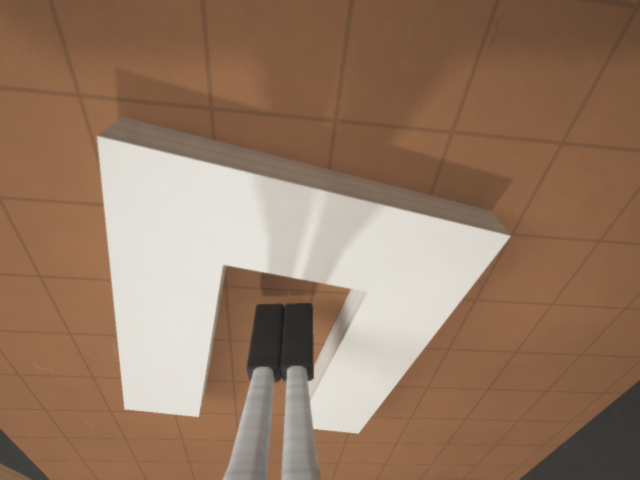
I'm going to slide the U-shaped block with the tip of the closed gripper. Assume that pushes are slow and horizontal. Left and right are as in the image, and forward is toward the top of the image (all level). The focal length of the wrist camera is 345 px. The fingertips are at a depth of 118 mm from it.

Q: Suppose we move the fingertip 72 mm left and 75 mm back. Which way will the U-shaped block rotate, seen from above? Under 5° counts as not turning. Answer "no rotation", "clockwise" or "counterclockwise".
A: clockwise
